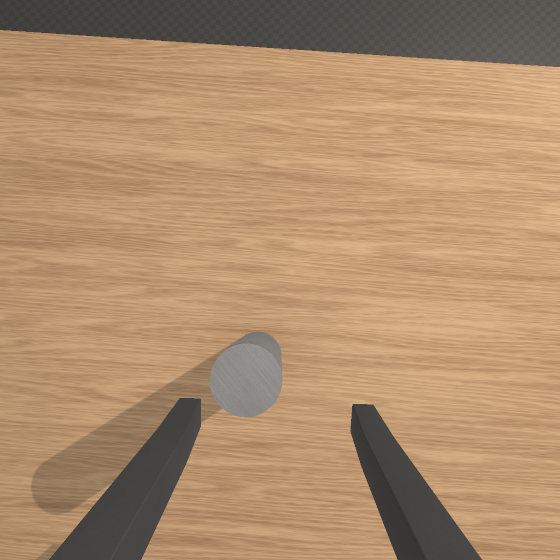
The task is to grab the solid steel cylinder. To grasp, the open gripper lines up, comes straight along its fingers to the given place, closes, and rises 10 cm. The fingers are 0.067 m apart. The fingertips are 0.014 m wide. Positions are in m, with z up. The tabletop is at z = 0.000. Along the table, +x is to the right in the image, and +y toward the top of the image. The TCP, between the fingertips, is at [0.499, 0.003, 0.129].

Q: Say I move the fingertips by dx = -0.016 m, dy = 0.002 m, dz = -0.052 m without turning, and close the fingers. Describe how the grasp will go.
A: It's held firmly, and lifts cleanly.

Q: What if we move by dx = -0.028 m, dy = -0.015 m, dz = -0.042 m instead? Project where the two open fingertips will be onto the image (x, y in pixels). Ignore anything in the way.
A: [167, 418] and [287, 422]

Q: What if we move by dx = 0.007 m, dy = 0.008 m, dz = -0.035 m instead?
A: [228, 379] and [352, 383]

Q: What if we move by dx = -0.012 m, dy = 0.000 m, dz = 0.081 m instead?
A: [65, 519] and [368, 529]

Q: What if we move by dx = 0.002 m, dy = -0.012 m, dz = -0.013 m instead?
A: [210, 431] and [350, 436]

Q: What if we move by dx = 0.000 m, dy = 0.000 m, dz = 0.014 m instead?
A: [193, 422] and [358, 428]

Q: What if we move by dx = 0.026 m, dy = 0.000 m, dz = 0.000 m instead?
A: [259, 412] and [409, 418]

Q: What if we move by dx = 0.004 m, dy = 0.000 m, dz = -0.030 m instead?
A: [221, 396] and [347, 400]

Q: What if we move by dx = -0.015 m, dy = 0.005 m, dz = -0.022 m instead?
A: [181, 390] and [313, 394]
